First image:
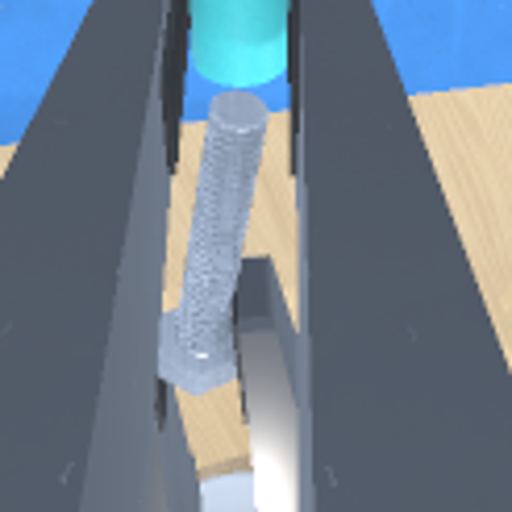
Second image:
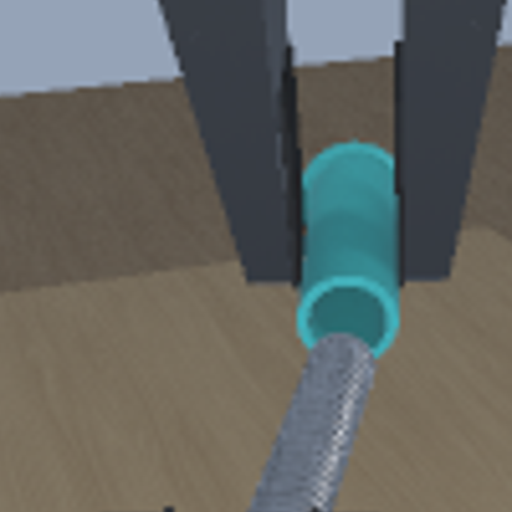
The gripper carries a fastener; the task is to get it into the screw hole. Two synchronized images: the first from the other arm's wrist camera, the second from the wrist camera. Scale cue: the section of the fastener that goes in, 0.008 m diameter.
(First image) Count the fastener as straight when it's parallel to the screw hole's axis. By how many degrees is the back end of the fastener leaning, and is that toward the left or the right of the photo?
9°, toward the left.
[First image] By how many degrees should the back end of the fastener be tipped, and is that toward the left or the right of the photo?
9°, toward the right.
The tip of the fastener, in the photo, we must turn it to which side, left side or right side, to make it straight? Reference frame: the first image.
left
